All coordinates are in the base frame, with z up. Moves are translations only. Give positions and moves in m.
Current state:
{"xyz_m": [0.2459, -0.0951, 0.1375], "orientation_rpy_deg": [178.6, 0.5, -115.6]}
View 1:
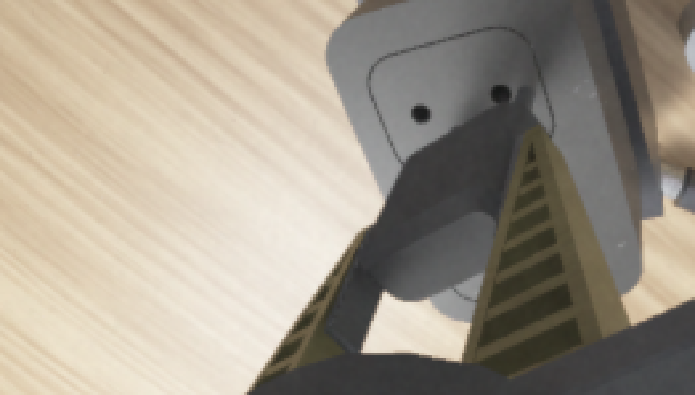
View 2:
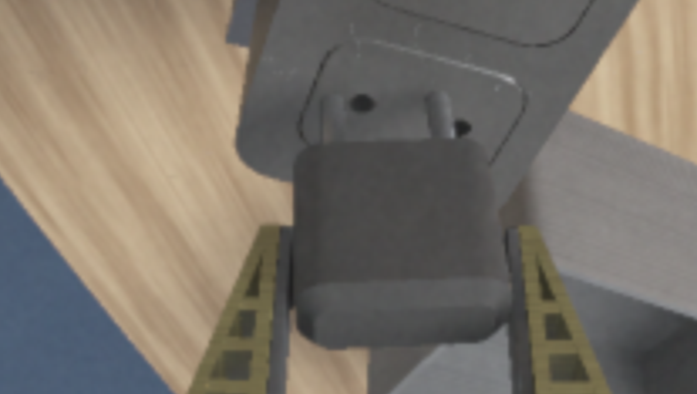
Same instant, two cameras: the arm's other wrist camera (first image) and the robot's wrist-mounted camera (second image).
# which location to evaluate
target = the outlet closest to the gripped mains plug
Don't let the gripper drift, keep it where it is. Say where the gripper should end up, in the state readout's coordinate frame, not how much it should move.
[0.2459, -0.0951, 0.1375]

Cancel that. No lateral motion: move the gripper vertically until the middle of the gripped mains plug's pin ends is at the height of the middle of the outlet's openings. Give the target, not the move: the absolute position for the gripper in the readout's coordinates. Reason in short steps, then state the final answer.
Now at [0.2459, -0.0951, 0.1375]
Move by [0.0000, 0.0000, -0.0010]
x: 0.2459 + 0.0000 = 0.2459
y: -0.0951 + 0.0000 = -0.0951
z: 0.1375 - 0.0010 = 0.1365
Answer: [0.2459, -0.0951, 0.1365]
